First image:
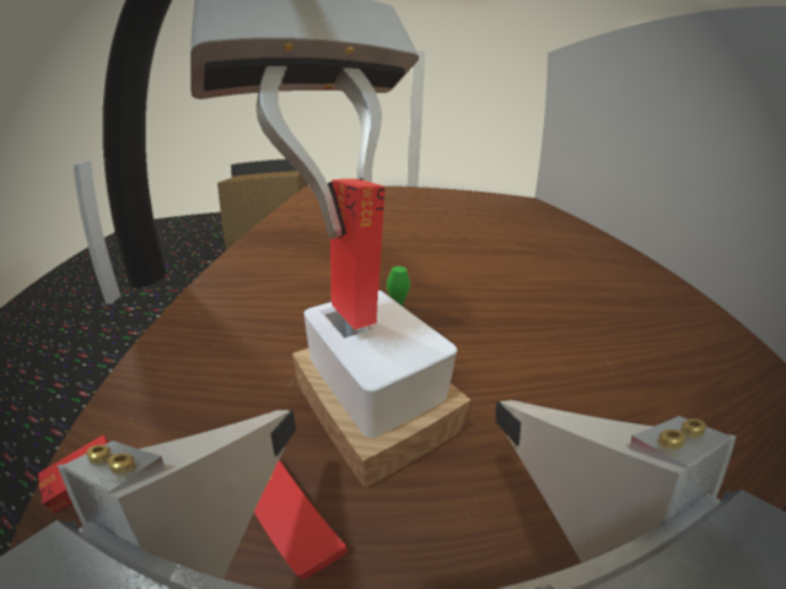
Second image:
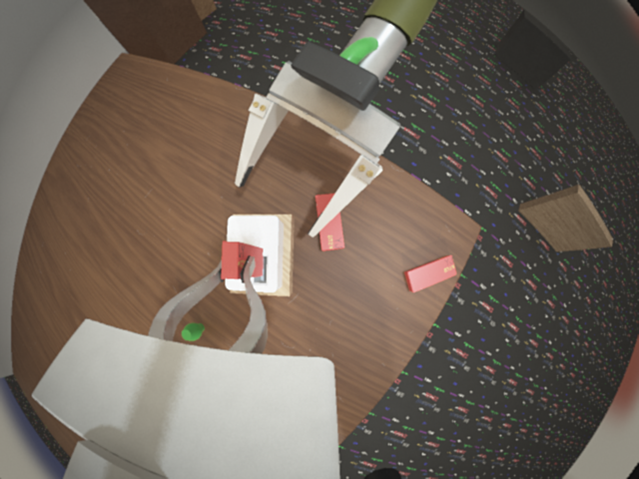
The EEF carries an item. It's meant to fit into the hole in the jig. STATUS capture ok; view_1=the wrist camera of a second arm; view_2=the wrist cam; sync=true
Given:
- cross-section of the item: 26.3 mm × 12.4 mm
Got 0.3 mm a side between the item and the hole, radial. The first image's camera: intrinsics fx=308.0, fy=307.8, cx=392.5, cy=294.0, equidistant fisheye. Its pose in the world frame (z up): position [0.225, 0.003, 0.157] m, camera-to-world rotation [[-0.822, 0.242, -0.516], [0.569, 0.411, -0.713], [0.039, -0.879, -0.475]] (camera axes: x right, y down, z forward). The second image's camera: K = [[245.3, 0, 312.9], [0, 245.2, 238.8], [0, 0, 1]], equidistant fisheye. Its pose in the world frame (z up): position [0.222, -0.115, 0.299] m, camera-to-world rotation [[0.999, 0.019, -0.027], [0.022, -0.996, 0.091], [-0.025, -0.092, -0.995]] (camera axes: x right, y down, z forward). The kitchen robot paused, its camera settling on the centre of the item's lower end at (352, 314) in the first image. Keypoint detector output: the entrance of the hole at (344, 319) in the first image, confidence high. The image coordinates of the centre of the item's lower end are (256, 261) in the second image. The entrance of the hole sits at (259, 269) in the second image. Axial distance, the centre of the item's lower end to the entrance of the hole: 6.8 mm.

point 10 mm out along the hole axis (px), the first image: (343, 303)
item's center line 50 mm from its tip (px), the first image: (355, 219)
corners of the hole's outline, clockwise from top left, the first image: (323, 311), (344, 305), (367, 328), (345, 335)
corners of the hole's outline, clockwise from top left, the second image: (253, 255), (266, 256), (266, 283), (253, 283)
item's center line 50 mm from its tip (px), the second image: (238, 260)
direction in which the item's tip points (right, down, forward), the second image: [0.06, 0.10, 0.99]
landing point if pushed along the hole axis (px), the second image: (258, 261)
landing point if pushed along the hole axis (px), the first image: (353, 325)
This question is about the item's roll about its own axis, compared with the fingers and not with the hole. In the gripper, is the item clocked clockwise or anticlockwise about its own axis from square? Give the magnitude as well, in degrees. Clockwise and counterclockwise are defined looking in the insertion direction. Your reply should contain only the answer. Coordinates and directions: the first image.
0°
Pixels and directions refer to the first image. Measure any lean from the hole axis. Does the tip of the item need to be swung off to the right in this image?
Yes.
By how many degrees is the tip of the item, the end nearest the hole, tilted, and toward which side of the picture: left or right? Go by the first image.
2° to the left
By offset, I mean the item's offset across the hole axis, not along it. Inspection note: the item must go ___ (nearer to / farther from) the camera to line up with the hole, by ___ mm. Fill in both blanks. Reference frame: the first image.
Farther from, 6.2 mm
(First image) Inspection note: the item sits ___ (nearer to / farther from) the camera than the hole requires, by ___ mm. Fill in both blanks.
Nearer to, 6.2 mm
